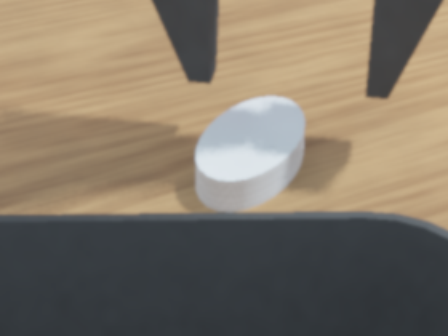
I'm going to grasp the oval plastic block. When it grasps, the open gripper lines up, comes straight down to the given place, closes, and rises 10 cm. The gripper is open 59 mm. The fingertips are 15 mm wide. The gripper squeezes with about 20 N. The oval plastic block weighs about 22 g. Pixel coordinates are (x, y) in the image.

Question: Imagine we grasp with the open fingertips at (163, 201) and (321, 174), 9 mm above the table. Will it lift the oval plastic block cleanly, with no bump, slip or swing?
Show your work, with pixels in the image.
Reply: Way in: clear.
The fingers overlap it by 4 mm from their tips.
They meet a corner or a slope.
That's too steep for friction to hold.
Answer: No.
